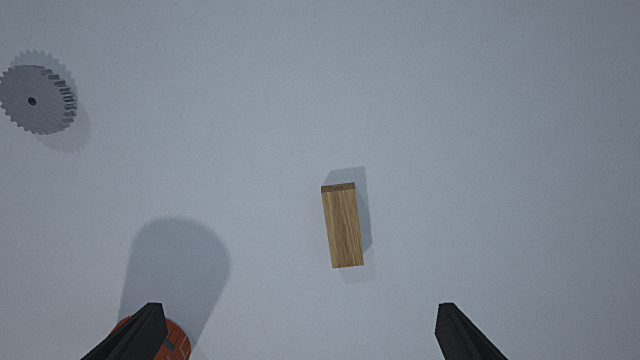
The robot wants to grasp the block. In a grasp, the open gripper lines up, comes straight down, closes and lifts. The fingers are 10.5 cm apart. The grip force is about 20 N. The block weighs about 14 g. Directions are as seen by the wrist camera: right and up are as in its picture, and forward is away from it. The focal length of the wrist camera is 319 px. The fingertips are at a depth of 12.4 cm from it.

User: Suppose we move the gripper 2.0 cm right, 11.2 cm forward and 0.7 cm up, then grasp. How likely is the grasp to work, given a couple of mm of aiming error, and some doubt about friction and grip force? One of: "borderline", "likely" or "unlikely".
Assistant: unlikely

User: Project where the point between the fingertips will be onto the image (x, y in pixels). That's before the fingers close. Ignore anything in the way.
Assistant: (336, 242)
